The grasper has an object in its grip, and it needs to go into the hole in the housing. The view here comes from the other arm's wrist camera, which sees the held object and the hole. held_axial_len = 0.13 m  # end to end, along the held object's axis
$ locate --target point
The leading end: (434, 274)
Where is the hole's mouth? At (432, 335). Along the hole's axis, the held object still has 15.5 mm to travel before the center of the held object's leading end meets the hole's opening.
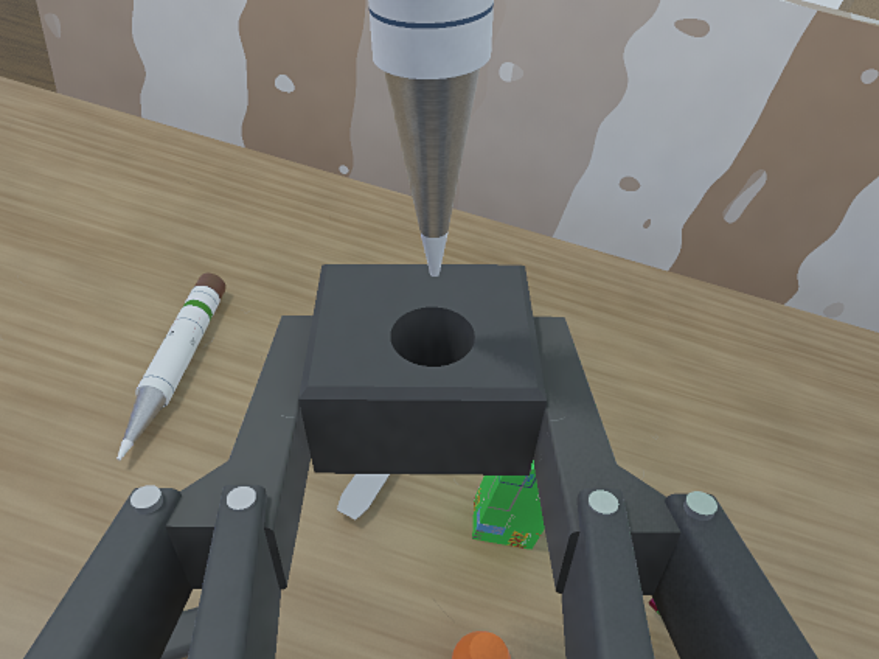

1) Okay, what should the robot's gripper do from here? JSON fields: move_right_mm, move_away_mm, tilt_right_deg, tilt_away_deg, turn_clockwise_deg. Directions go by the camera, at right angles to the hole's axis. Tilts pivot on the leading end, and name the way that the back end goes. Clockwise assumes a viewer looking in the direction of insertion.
{"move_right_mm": -0.1, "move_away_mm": -0.2, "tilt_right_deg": 2, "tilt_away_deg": -1, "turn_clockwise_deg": 0}
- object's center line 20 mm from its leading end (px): (433, 174)
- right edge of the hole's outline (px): (474, 336)
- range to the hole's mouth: 12.9 cm
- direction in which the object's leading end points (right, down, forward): [0.04, 0.68, 0.73]
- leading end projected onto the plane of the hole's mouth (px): (433, 334)
